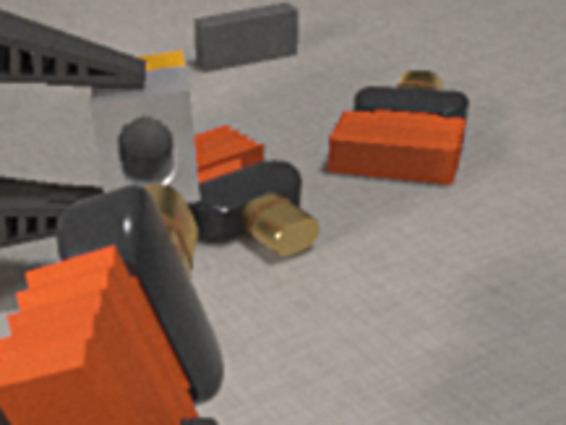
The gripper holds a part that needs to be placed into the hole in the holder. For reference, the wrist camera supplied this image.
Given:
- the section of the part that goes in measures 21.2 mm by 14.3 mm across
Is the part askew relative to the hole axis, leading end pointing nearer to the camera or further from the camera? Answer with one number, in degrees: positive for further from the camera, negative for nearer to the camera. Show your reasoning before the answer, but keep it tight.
Leading end at [163, 219]
50 mm back along its center line: [136, 344]
If it were straight, that would be at [172, 339]
The difference has a component of 4.0 px further from the camera
At about 4.06 px/mm, that's 4.0 / 4.06 = 1.0 mm
Its back end leans asin(1.0 / 50) = 1° that way, so its leading end points nearer to the camera
Final answer: -1

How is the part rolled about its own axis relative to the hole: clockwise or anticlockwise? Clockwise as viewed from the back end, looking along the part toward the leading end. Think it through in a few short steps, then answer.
Across its leading end, its midline runs from [138, 226] to [189, 211]
Matched to the hole, that would run from [136, 220] to [191, 217]
So it's rolled about 16° anticlockwise
Final answer: Anticlockwise

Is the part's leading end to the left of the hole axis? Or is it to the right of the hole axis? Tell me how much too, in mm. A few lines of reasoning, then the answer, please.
Leading end at [163, 219], hole at [146, 154]
Gap along the axis ≈ 62.5 mm
Pushed straight in, it lands at [157, 124]
Its miss has a component of 12.2 px to the right
Scale that way ≈ 3.17 px/mm
Offset = 12.2 / 3.17 = 3.8 mm
Final answer: Right, 3.8 mm

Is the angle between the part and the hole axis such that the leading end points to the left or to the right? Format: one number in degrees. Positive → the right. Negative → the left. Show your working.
Leading end at [163, 219]
50 mm back along its center line: [136, 344]
If it were straight, that would be at [172, 339]
The difference has a component of 36.4 px to the left
At about 5.09 px/mm, that's 36.4 / 5.09 = 7.2 mm
Its back end leans asin(7.2 / 50) = 8° that way, so its leading end points to the right
Final answer: 8

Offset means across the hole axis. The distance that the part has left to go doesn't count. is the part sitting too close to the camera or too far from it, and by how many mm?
too close to the camera, 9.8 mm

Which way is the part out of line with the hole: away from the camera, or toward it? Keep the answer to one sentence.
It is out of line toward the camera.
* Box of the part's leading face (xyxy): [131, 183, 196, 252]
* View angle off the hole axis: 24°
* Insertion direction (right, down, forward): [0.03, -0.56, 0.83]
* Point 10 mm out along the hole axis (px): [147, 167]
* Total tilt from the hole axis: 8°
